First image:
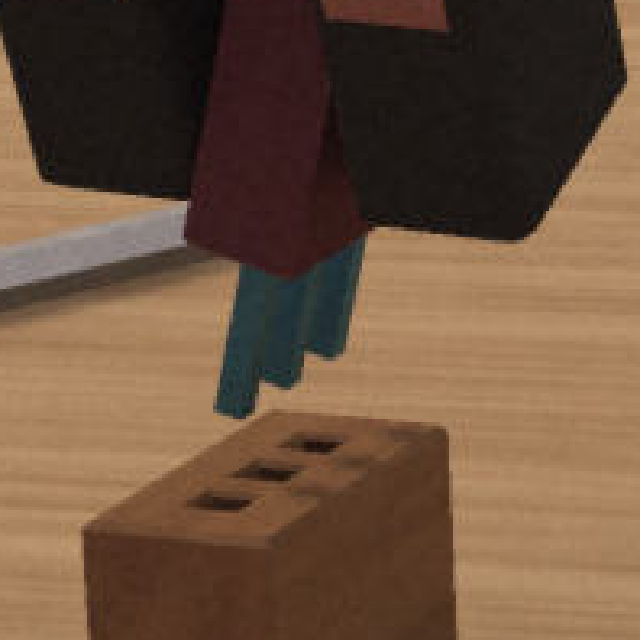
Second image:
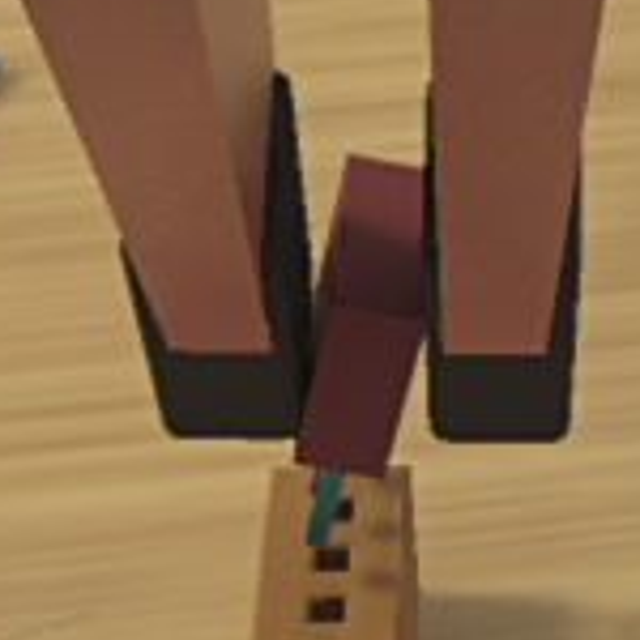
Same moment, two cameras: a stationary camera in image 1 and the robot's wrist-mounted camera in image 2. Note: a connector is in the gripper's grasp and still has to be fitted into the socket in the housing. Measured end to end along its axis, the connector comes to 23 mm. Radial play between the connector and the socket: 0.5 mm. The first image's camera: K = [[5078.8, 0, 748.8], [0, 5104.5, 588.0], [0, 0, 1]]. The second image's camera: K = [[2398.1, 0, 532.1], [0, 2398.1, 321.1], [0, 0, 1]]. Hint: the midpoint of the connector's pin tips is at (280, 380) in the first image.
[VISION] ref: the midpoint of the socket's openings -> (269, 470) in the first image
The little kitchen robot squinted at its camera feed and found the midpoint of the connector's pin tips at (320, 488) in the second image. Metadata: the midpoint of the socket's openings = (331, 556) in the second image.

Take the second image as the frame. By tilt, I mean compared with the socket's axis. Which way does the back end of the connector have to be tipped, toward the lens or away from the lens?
Away from the lens
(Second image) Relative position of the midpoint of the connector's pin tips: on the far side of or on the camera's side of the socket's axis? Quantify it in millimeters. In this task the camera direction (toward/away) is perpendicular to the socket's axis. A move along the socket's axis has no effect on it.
far side, 3.1 mm
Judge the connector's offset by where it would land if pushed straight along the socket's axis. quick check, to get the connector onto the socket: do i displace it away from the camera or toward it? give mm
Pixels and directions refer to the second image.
toward the camera, 3.1 mm
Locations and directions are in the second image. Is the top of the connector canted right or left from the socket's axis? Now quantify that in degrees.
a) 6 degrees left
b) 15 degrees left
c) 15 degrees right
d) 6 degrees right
c
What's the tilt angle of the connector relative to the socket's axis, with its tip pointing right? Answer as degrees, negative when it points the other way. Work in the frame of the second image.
-15
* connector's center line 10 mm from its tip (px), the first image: (315, 197)
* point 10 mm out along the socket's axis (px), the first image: (259, 275)
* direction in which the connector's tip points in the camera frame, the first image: [-0.22, 0.88, 0.42]
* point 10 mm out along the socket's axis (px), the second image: (320, 447)
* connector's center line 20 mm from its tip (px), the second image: (377, 267)
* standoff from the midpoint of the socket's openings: 3.7 mm
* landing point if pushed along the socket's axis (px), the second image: (324, 528)
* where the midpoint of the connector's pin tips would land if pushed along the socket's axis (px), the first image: (283, 452)
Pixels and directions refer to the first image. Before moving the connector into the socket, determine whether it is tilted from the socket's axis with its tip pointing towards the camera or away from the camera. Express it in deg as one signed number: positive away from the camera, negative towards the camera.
+8
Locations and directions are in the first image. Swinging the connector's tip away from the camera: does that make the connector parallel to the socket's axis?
no
